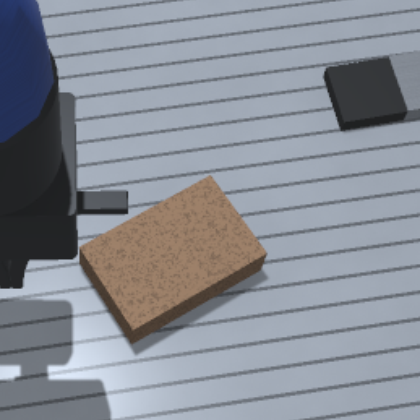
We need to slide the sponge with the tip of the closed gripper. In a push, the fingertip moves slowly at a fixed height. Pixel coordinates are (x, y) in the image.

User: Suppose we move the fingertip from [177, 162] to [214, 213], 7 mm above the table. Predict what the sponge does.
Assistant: It slides, and turns clockwise by about 20° (seen from above).
